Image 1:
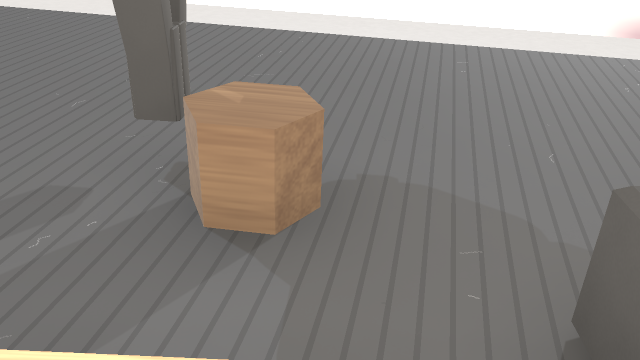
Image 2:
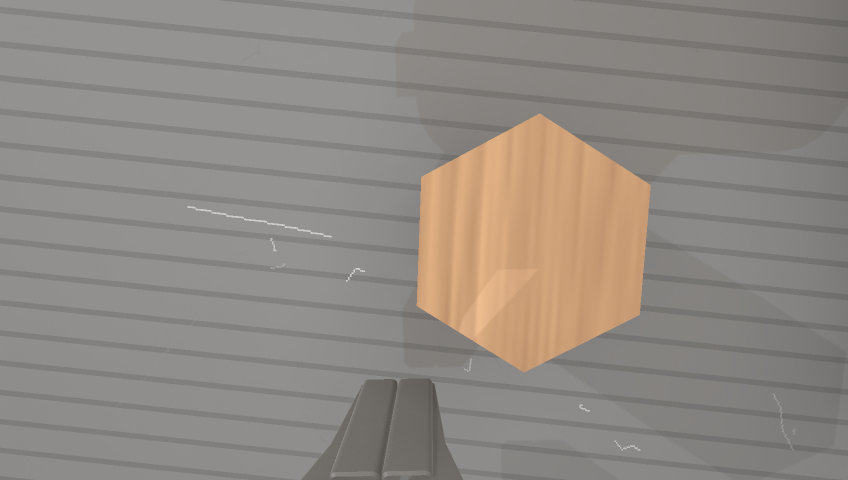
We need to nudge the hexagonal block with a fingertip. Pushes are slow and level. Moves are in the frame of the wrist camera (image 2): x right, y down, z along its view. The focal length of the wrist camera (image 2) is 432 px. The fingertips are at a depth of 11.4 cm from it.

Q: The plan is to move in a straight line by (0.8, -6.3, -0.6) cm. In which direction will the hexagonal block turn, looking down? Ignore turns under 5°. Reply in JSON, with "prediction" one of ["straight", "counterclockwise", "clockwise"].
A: {"prediction": "clockwise"}

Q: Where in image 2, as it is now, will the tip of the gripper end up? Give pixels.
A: (429, 173)

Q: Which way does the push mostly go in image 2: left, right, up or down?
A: up
